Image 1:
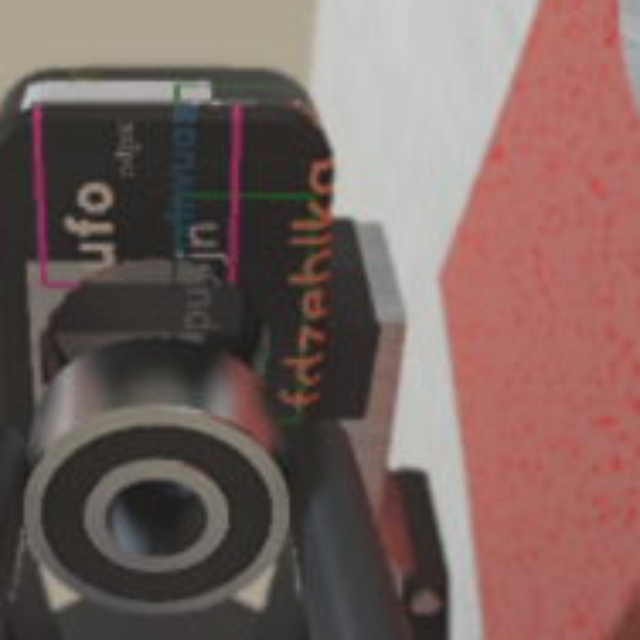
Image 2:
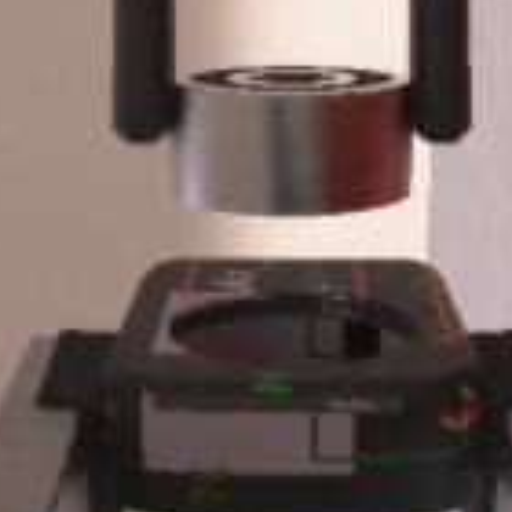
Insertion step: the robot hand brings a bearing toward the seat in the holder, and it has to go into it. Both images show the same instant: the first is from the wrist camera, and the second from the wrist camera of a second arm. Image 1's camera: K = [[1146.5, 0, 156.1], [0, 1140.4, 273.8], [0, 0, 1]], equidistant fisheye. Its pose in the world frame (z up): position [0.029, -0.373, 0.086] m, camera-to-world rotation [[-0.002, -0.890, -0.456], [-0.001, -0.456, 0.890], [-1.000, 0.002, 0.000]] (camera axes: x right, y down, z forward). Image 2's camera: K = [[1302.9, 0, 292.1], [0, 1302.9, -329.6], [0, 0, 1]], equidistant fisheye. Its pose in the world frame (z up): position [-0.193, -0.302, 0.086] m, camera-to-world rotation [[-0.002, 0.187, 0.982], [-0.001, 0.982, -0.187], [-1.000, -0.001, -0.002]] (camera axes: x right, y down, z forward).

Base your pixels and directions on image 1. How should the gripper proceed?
It's lined up and straight, so guide it straight in.
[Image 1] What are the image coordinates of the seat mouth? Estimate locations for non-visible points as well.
[156, 364]
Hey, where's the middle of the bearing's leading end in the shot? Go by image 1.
[156, 443]
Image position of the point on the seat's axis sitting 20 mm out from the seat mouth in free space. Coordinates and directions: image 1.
[156, 461]
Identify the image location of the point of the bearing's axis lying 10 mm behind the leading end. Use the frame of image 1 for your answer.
[156, 499]
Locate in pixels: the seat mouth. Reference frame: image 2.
[291, 326]
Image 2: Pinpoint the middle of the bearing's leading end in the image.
[291, 190]
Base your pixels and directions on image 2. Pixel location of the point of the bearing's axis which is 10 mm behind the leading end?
[291, 105]
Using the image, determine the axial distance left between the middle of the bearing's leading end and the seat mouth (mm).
16.7
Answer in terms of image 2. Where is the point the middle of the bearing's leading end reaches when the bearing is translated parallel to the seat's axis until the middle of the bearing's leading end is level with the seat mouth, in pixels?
[291, 326]
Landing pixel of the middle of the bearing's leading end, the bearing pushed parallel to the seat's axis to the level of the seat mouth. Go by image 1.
[156, 364]
